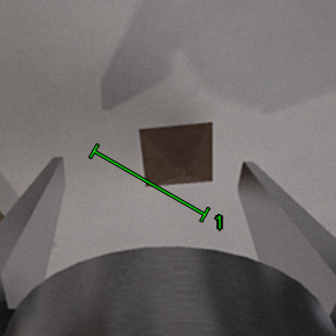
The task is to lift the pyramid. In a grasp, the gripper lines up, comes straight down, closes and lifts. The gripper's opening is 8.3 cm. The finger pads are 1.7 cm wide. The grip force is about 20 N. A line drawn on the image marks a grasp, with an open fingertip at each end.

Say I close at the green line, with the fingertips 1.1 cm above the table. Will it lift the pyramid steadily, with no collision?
No.
